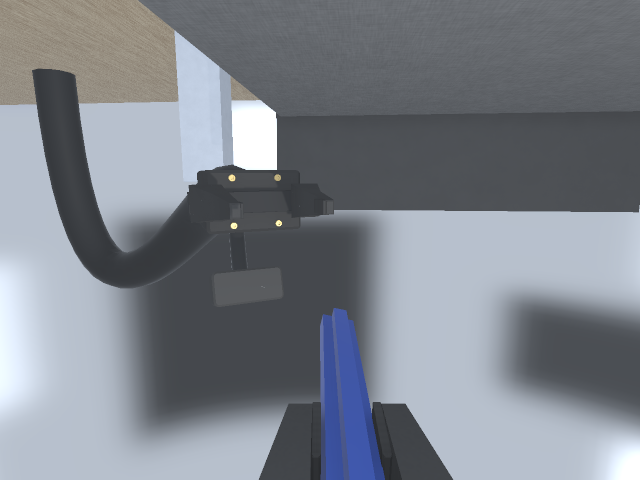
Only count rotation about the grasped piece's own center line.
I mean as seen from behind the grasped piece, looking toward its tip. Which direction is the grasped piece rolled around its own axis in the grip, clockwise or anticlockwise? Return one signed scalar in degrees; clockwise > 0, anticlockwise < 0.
12.7
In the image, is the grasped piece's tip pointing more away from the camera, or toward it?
Away
